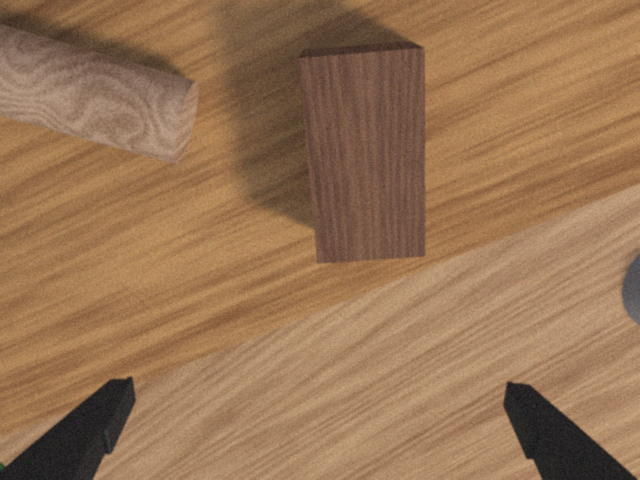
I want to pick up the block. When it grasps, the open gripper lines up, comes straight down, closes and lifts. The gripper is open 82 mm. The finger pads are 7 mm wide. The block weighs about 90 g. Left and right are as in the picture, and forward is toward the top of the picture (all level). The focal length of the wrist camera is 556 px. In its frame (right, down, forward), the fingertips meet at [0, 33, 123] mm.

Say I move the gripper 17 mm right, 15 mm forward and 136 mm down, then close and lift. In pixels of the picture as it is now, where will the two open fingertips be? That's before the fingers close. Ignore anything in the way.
[266, 158] and [454, 160]

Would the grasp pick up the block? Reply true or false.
true

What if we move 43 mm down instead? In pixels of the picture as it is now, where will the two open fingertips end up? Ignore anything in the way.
[180, 294] and [461, 298]

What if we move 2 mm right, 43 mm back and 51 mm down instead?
[206, 395] and [449, 398]
